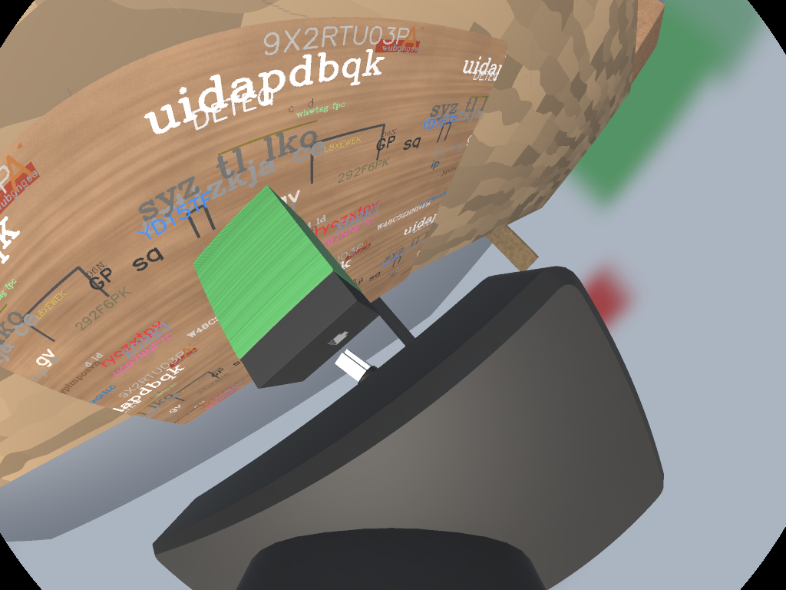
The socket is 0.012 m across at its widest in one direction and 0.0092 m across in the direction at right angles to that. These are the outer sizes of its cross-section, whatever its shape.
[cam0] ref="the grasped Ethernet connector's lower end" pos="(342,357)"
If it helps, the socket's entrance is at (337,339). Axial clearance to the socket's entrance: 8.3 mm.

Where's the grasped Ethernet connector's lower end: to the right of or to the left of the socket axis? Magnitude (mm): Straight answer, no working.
Left, 4 mm

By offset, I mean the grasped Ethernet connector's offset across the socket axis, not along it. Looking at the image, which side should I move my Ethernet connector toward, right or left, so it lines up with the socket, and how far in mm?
Right, 4 mm

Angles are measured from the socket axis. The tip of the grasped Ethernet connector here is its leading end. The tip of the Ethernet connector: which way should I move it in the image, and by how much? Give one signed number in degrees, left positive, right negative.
-15°

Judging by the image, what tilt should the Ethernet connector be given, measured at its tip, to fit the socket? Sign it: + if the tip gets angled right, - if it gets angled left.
15°

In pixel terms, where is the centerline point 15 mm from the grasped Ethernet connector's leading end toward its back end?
(365,375)

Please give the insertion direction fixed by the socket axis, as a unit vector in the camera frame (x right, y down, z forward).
[-0.64, -0.72, 0.27]

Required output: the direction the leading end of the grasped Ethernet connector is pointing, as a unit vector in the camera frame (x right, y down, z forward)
[-0.81, -0.53, 0.25]

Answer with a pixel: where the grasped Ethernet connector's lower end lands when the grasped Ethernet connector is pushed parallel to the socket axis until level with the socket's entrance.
(332,344)

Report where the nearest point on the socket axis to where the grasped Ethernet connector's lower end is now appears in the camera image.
(347,352)

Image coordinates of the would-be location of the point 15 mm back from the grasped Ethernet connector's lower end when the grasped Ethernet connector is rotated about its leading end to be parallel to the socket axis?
(360,380)

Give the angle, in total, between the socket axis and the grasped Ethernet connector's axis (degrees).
15°
